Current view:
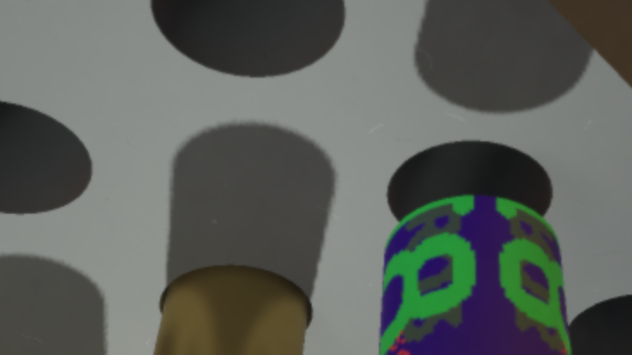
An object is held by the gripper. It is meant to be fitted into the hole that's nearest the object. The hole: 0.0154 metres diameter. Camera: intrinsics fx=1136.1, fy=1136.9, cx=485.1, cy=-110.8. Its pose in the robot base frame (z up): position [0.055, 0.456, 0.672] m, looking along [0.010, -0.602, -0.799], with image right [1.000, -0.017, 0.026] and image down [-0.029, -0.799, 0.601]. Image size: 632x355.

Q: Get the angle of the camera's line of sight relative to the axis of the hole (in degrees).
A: 52
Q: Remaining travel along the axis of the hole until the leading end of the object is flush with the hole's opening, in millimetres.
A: 10.7 mm
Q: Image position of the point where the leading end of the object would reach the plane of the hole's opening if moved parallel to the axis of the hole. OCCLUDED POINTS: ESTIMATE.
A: (470, 149)
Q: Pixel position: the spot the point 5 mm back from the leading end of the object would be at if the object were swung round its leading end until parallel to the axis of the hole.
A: (473, 307)
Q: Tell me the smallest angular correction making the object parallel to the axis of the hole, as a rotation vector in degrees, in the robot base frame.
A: [4, 0, 0]
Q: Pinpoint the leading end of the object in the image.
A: (472, 252)
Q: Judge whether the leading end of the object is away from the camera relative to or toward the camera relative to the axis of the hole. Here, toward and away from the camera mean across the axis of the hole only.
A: toward
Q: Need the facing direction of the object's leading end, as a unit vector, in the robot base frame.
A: [0.00, -0.07, -1.00]
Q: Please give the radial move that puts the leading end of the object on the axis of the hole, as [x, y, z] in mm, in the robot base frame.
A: [-0.2, -6.4, 0.0]
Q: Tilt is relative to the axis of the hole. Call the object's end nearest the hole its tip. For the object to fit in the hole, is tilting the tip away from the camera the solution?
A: No
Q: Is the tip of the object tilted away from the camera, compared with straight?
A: Yes
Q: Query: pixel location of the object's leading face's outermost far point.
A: (473, 308)
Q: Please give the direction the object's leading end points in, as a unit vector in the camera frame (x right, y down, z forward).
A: [-0.03, -0.54, 0.84]
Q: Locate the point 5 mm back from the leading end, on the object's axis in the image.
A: (473, 304)
